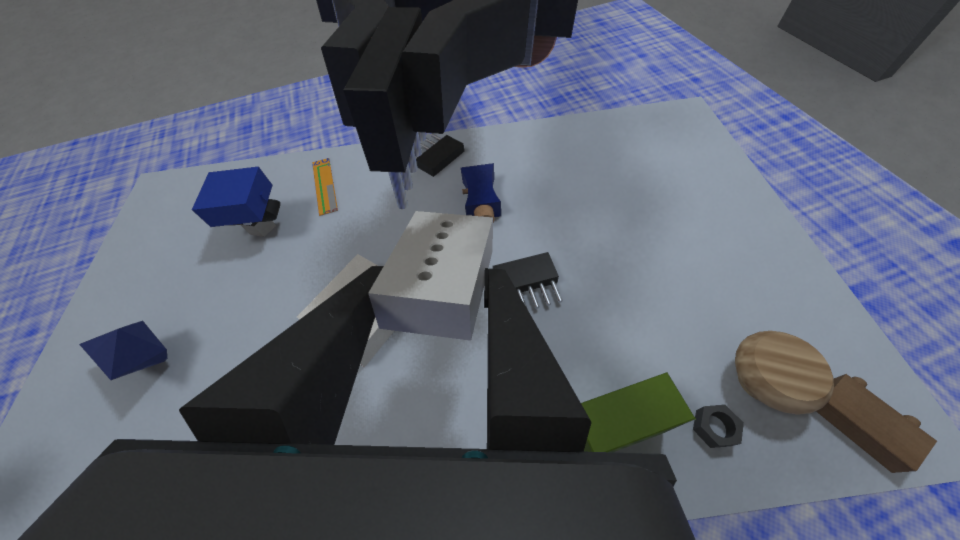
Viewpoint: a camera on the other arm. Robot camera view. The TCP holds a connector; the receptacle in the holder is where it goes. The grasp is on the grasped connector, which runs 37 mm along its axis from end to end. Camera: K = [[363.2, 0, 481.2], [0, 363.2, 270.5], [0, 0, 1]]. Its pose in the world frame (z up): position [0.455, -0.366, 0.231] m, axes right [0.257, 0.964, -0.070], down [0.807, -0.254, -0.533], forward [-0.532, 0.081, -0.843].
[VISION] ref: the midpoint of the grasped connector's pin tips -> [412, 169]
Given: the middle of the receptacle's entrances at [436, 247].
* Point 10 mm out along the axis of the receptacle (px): [434, 224]
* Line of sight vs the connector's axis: 51°
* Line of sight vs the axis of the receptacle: 53°
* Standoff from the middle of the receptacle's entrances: 31 mm
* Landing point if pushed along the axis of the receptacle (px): [423, 246]
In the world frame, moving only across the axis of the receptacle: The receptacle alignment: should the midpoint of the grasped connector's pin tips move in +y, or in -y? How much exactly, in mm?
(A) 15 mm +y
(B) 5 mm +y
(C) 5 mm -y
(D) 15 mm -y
B
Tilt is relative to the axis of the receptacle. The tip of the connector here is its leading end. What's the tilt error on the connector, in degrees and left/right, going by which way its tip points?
3° right
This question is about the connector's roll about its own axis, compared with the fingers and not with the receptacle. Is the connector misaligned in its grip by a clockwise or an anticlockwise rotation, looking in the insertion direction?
Anticlockwise
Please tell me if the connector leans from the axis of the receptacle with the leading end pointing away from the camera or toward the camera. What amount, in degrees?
Away, 14°
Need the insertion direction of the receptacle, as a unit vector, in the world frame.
[0.27, -0.13, -0.96]
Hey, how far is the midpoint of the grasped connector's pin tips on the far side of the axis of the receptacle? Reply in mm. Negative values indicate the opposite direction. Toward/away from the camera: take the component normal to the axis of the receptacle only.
2
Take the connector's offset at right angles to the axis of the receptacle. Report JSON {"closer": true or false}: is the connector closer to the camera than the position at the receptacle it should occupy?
{"closer": false}
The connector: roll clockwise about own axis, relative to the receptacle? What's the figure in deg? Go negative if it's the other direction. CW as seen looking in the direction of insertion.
-5
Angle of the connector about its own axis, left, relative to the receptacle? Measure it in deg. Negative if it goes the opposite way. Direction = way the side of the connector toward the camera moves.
-5
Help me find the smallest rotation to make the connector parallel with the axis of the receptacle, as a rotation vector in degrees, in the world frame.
[-4, -14, 1]
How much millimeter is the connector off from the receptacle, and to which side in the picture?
5 mm to the left
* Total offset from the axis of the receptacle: 5 mm
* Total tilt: 14°
